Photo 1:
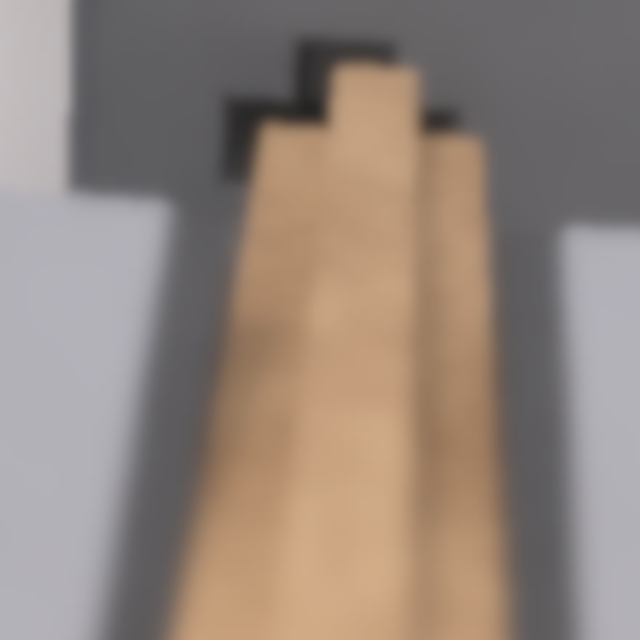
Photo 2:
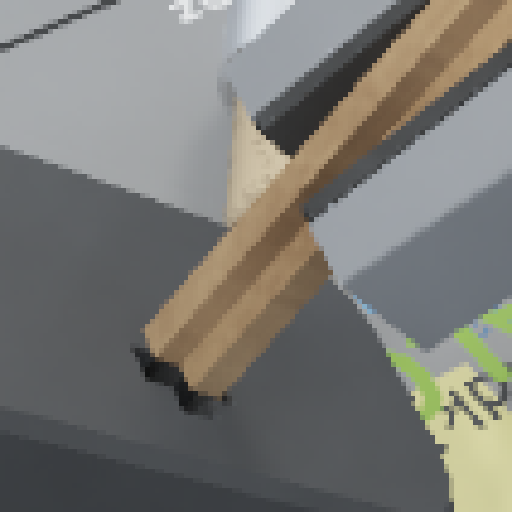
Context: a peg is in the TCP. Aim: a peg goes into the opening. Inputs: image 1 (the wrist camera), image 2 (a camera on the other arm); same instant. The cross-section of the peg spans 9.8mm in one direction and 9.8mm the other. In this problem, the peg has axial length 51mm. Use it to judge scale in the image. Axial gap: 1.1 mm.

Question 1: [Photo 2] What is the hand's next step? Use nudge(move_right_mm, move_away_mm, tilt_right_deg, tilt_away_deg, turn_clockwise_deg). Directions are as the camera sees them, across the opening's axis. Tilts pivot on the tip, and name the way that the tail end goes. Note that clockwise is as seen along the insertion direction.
nudge(0.7, -1.3, 0, 0, 0)
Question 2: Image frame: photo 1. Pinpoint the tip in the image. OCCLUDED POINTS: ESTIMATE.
(370, 169)
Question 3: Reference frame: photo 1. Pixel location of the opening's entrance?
(339, 150)
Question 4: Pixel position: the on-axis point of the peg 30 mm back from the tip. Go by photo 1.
(349, 494)
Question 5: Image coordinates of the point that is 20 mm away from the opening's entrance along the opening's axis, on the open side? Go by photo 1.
(321, 338)
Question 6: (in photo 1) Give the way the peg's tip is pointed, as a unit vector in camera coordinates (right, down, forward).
[0.01, -0.23, 0.97]
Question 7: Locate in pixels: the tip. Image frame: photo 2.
(188, 356)
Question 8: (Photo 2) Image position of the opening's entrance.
(183, 374)
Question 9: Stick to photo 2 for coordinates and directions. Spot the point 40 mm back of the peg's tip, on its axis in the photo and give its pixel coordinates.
(467, 45)
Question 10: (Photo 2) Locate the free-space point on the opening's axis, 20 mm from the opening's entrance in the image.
(315, 224)
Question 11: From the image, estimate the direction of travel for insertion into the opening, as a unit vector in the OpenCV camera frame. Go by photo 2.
[-0.60, 0.61, 0.52]
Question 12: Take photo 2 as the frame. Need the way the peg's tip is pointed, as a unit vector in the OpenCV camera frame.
[-0.60, 0.61, 0.52]
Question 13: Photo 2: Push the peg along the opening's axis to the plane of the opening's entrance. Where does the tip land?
(181, 364)
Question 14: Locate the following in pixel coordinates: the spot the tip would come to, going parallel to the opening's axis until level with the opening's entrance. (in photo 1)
(370, 160)
